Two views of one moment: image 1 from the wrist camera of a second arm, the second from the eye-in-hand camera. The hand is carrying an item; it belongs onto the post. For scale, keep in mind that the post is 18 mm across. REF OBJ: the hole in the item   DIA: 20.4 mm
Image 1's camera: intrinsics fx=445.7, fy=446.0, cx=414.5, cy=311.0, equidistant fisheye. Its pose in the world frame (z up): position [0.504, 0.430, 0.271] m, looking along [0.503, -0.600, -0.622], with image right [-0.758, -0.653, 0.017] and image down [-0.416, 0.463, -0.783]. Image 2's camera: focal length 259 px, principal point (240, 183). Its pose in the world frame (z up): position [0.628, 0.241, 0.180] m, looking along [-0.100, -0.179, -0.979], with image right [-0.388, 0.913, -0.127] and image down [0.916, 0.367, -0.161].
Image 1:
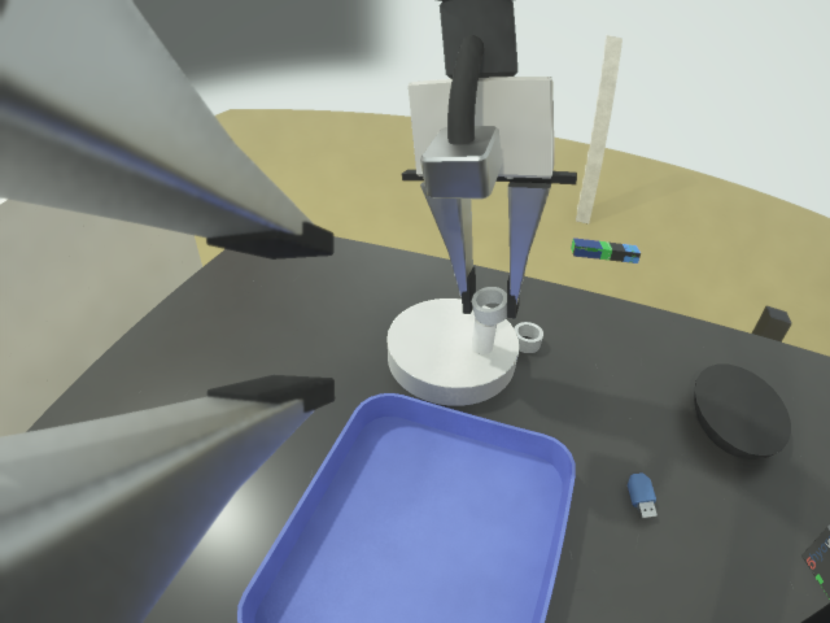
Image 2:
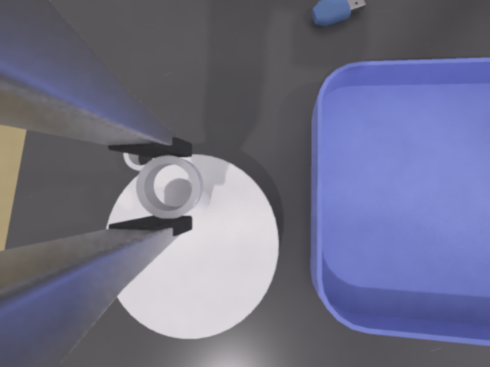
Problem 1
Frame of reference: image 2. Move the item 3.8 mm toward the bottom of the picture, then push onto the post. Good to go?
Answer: Not yet. Tilt the item's rear end 8° toward the top of the picture and 13° further from the camera, pivoting on its leading end. Then make that move, and push it straight on.
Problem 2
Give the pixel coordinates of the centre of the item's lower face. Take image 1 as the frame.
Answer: (491, 312)
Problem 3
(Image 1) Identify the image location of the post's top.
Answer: (486, 318)
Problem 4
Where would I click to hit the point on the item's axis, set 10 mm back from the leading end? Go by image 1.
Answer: (490, 302)
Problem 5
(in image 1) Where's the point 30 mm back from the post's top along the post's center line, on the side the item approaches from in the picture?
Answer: (491, 287)
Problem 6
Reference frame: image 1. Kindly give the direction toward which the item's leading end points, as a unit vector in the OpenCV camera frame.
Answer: [0.22, 0.70, 0.68]
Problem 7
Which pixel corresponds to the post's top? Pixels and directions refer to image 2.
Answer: (177, 195)
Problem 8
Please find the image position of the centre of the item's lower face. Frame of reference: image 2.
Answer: (175, 185)
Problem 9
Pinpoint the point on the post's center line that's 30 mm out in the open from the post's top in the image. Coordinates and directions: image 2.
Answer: (150, 186)
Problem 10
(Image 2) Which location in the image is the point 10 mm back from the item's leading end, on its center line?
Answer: (170, 186)
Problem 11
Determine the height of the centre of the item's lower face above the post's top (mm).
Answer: 8.3 mm
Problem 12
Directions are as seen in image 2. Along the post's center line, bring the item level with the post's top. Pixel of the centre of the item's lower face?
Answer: (181, 188)
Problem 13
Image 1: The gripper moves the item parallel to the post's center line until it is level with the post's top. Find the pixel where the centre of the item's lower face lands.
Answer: (490, 320)
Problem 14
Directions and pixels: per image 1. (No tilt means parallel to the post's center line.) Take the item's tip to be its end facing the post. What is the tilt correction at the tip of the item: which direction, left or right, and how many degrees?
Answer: Left, 12°
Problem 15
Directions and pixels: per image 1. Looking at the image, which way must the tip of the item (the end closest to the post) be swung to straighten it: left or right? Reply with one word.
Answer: left
